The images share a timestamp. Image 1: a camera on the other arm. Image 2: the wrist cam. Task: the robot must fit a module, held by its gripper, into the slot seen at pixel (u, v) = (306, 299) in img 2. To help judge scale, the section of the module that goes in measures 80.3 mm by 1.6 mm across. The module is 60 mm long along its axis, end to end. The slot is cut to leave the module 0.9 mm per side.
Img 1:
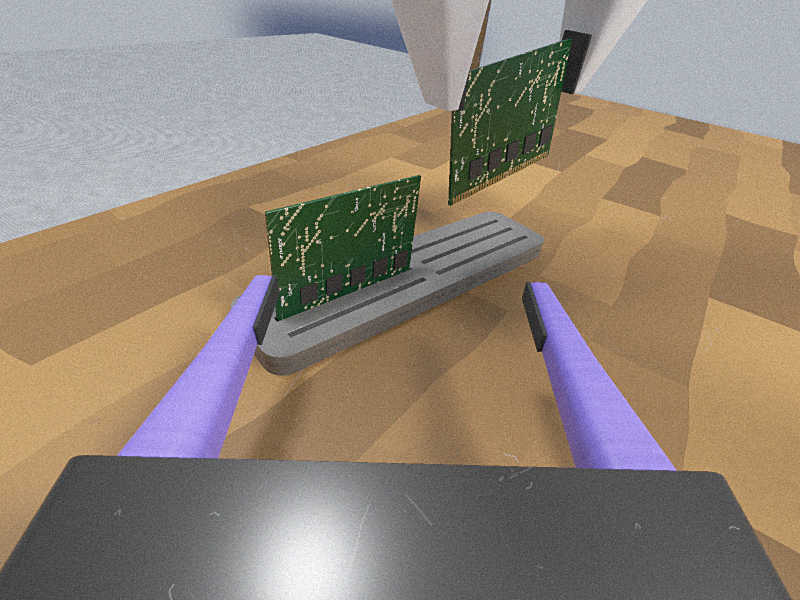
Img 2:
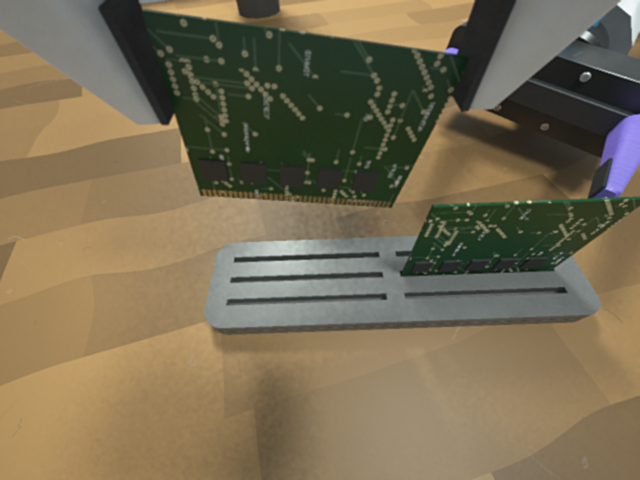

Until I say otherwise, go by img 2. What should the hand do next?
Tilt the module's top 9° left, pivoting on its bottom. Move the module 3.5 mm left and 24.0 mm towards the camera. Then slide it straight in.
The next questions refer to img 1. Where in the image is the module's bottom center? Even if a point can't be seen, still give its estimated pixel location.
(501,178)
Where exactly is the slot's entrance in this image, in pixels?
(456,235)
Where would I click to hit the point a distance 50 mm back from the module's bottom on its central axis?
(514,80)
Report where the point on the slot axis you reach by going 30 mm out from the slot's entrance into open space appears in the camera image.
(464,191)
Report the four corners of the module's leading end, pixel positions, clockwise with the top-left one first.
(450,203), (544,156), (546,157), (452,205)
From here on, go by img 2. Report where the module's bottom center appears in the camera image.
(300,201)
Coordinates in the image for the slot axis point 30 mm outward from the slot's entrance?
(301,271)
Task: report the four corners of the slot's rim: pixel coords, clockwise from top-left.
(227,299), (385,293), (386,299), (226,305)
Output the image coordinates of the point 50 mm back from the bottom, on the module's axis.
(314,78)
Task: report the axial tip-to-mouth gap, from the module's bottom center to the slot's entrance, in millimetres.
47.2 mm
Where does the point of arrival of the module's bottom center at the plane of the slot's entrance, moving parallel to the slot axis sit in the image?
(307,258)
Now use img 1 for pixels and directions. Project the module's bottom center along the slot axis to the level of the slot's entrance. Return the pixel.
(483,252)
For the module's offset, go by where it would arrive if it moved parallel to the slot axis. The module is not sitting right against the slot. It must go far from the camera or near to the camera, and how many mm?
Far from the camera, by 15.0 mm.
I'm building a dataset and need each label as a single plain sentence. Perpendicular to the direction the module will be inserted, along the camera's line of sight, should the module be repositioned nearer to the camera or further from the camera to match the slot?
It should be repositioned further from the camera.
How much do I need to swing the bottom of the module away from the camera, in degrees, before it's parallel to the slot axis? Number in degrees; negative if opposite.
-7
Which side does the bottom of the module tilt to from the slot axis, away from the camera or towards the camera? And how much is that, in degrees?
away, 7°
